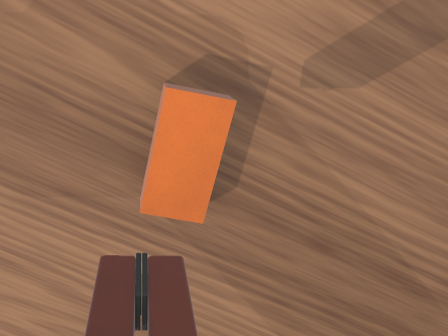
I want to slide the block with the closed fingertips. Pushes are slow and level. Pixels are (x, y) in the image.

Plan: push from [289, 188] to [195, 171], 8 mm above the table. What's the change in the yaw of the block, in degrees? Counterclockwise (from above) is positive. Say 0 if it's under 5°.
-25
